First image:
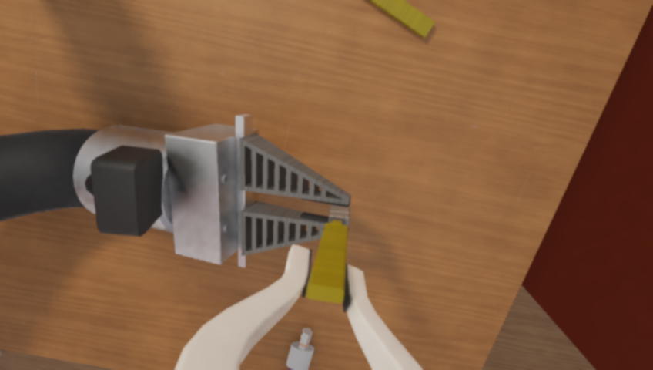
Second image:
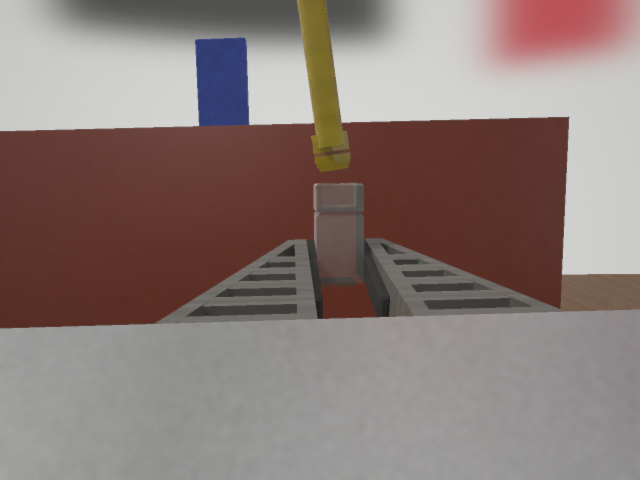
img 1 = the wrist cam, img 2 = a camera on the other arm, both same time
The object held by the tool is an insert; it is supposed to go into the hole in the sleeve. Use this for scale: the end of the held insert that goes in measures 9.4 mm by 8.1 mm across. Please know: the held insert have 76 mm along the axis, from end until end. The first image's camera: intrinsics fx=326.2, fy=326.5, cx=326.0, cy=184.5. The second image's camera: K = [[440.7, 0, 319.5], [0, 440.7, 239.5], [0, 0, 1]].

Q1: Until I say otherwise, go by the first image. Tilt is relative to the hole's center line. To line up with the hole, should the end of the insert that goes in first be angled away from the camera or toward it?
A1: toward

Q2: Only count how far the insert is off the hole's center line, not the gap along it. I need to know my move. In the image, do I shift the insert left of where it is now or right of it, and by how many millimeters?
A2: Right of it, 1.1 mm

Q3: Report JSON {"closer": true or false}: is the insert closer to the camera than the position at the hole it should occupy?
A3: {"closer": true}

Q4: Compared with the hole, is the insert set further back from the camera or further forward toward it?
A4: Further forward

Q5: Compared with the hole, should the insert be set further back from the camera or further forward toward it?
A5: Further back

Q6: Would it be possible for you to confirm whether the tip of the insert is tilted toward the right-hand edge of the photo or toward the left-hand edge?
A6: It is tilted toward the right-hand edge.
